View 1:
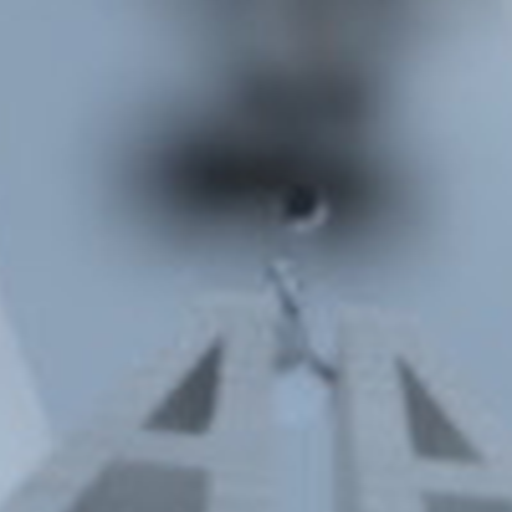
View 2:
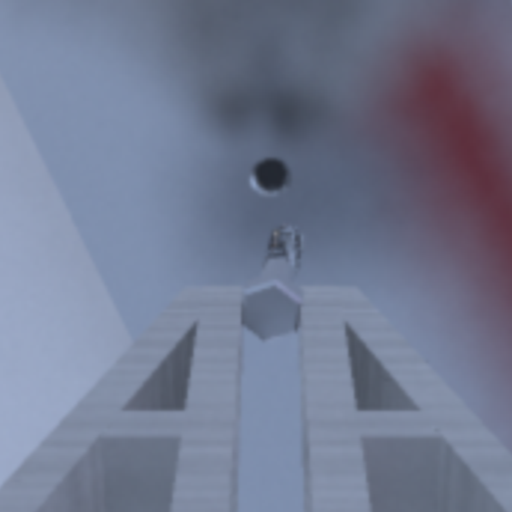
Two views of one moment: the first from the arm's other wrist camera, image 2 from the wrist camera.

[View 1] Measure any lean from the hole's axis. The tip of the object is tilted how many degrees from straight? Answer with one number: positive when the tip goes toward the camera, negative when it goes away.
+4°
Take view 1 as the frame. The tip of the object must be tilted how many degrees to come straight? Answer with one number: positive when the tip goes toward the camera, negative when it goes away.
-4°
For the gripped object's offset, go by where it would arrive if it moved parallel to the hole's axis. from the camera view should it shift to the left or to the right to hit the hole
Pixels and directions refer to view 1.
to the right
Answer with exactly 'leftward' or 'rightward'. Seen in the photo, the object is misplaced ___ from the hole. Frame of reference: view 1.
leftward
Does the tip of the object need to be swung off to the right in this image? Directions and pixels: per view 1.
Yes.
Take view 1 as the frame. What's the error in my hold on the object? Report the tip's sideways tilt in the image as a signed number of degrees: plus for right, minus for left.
-5°
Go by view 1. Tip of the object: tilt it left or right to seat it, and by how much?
Right by 5°
